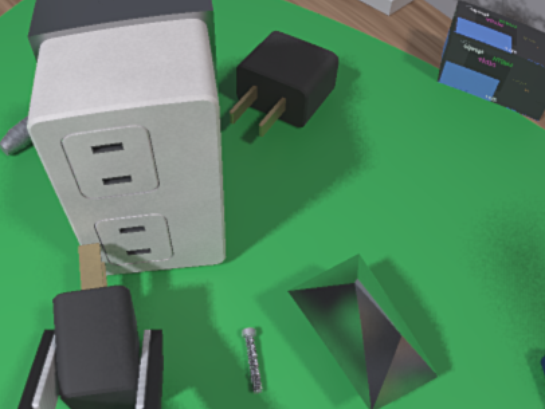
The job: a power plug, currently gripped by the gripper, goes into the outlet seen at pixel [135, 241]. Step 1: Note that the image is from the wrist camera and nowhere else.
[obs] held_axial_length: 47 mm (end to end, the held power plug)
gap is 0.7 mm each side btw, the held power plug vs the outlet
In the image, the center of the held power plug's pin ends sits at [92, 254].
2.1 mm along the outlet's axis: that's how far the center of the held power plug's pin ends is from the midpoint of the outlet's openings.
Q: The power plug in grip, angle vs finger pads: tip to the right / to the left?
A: Left

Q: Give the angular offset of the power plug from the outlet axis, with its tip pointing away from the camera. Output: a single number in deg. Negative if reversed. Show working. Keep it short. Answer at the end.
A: Tip at [92, 254]
30 mm back along its center line: [100, 346]
If it were straight, that would be at [91, 344]
The difference has a component of 2.5 px further from the camera
At about 1.33 px/mm, that's 2.5 / 1.33 = 1.9 mm
Its tail end leans asin(1.9 / 30) = 4° that way, so its tip points nearer to the camera
=> -4

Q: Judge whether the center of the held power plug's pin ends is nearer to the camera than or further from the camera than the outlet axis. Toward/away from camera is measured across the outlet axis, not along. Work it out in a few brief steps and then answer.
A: Tip at [92, 254], outlet at [135, 241]
Gap along the axis ≈ 2.1 mm
Pushed straight in, it lands at [92, 248]
Its miss has a component of 7.1 px further from the camera
Scale that way ≈ 1.75 px/mm
Offset = 7.1 / 1.75 = 4.1 mm
=> Further

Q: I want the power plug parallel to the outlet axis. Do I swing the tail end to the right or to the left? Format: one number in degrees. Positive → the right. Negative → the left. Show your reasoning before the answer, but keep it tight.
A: Tip at [92, 254]
30 mm back along its center line: [100, 346]
If it were straight, that would be at [91, 344]
The difference has a component of 8.9 px to the right
At about 3.48 px/mm, that's 8.9 / 3.48 = 2.6 mm
Its tail end leans asin(2.6 / 30) = 5° that way, so its tip points to the left
=> -5
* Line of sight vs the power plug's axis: 62°
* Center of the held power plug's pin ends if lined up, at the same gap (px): [135, 246]
